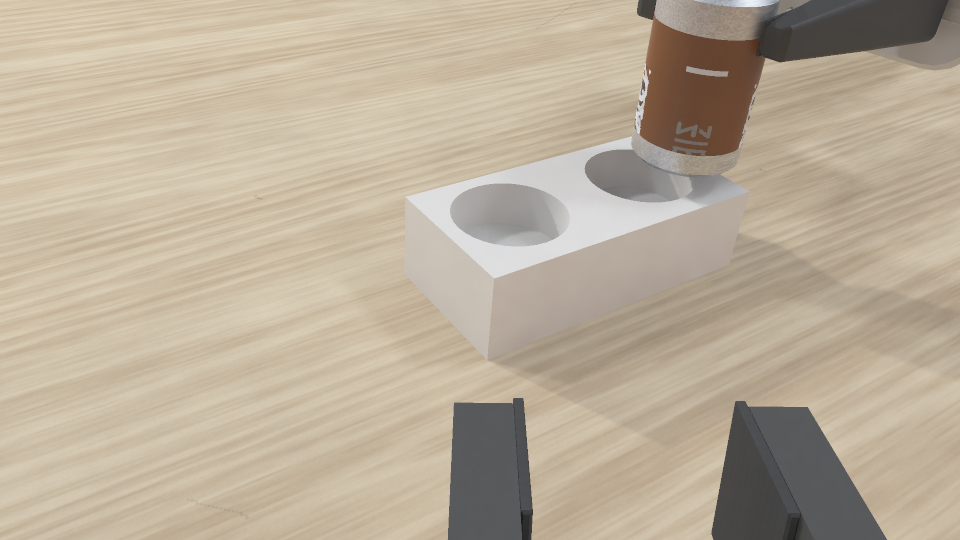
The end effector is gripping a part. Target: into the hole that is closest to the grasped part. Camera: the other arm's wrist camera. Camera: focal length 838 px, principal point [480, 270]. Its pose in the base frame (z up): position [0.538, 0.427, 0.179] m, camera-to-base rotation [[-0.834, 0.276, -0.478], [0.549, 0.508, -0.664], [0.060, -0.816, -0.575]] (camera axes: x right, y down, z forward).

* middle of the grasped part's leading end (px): [683, 154]

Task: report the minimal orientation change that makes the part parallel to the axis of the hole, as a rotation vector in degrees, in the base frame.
[0, 0, 0]

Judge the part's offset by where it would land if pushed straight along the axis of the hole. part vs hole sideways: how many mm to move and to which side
14.1 mm, left

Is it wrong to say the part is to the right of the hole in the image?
No
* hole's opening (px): [639, 174]
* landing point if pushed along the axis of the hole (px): [678, 173]
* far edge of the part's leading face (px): [686, 134]

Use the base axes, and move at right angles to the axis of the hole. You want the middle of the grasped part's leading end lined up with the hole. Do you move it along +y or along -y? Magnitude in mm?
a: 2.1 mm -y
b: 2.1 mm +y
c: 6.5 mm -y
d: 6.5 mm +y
c
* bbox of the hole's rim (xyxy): [584, 149, 694, 202]

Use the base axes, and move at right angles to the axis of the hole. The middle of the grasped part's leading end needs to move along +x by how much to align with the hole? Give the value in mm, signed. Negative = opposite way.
+13.9
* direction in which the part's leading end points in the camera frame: [-0.06, 0.82, 0.58]
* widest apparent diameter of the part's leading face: 97 px
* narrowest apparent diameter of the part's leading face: 42 px
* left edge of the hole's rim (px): [585, 164]
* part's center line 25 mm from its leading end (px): [697, 90]

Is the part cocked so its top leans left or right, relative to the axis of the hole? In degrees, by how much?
0°

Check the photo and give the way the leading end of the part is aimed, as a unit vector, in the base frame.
[0.00, 0.00, -1.00]
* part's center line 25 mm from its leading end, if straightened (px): [697, 90]

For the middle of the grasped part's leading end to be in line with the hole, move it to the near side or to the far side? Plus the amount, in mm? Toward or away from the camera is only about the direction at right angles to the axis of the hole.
6.2 mm to the near side

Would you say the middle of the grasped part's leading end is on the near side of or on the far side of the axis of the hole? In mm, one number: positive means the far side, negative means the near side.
+6.2
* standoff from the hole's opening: 8.2 mm
